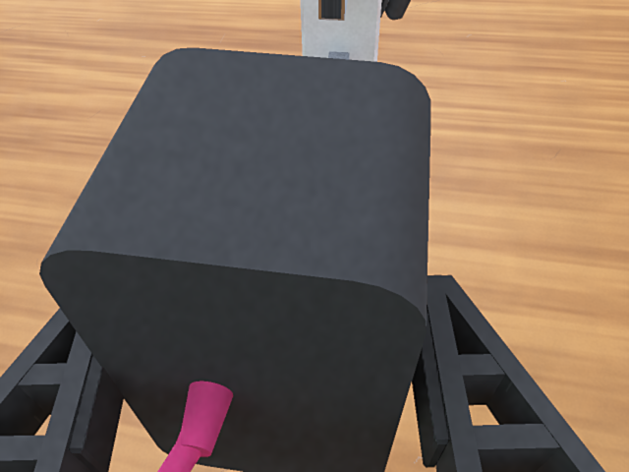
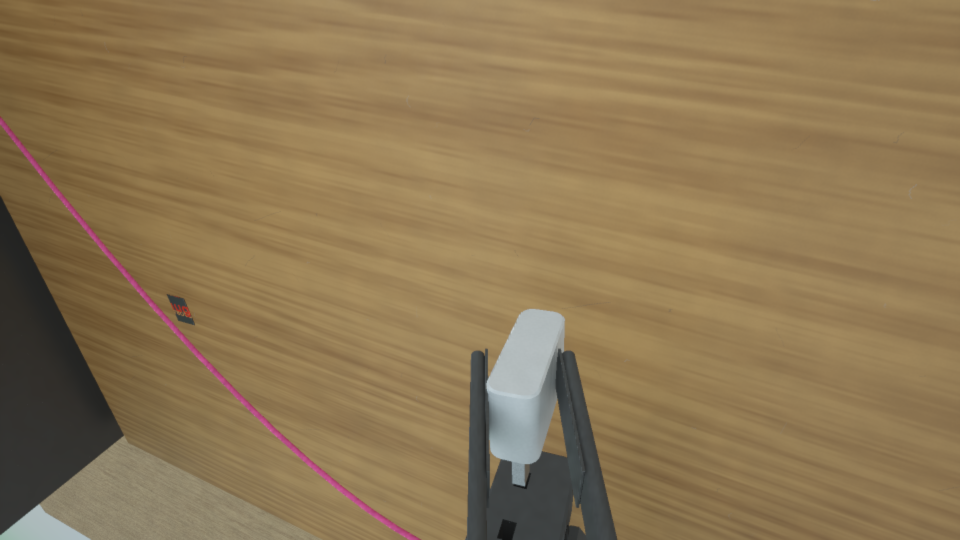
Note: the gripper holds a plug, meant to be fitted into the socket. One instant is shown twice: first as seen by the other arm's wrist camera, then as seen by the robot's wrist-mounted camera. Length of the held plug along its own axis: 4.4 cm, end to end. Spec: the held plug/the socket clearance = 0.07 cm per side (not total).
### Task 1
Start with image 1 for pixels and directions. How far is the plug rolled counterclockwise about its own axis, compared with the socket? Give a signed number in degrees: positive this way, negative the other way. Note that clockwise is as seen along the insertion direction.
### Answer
-1
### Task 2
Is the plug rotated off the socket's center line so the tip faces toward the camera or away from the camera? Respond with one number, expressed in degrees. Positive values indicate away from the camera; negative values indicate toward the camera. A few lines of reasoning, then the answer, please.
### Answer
Tip at [331, 67]
20 mm back along its center line: [340, 7]
If it were straight, that would be at [344, 5]
The difference has a component of 3.1 px away from the camera
At about 5.09 px/mm, that's 3.1 / 5.09 = 0.6 mm
Its back end leans asin(0.6 / 20) = 2° that way, so its tip points toward the camera
So: -2
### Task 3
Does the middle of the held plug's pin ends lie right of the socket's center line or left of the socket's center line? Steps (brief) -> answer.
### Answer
Tip at [331, 67], socket at [264, 199]
Gap along the axis ≈ 30.3 mm
Pushed straight in, it lands at [301, 201]
Its miss has a component of 36.0 px right
Scale that way ≈ 7.67 px/mm
Offset = 36.0 / 7.67 = 4.7 mm
So: right
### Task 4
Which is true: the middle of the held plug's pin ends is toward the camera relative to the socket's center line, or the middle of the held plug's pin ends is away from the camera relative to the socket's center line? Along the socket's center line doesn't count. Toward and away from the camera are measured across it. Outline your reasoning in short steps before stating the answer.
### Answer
Image 1: tip at [331, 67], socket at [264, 199]
Image 2: tip at [529, 451], socket at [515, 503]
Let g be the gap along the axis, d the offset away from image 1's camera, and s the offset to the right in image 1
s ≈ 4.7 mm
In image 1 it looks 23.8 mm out along the axis: 0.75 g - 0.66 d + 0.03 s = 23.8
In image 2 it looks 16.2 mm out along the axis: 0.58 g + 0.82 d - 0.02 s = 16.2
Solving: g = 30.2 mm, d = -1.5 mm
So: toward
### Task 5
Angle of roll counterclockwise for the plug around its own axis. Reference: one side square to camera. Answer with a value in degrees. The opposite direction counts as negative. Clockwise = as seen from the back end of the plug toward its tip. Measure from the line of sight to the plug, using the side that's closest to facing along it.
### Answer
-8
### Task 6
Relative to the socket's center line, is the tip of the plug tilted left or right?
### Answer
right
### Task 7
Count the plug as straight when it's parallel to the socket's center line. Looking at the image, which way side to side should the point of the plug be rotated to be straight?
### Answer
Left
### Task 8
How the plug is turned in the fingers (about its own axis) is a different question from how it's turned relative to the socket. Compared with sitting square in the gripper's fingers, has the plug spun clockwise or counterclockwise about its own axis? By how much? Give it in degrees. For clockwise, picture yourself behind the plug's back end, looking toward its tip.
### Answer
19° clockwise
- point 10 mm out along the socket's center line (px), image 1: [279, 148]
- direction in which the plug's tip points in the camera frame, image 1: [-0.11, 0.76, -0.64]
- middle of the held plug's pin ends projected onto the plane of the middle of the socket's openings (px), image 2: [527, 508]
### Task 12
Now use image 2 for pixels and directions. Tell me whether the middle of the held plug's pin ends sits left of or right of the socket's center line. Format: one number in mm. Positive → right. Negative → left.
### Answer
4.7
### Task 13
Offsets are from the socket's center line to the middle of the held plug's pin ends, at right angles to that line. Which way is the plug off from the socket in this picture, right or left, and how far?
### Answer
Right, 4.7 mm
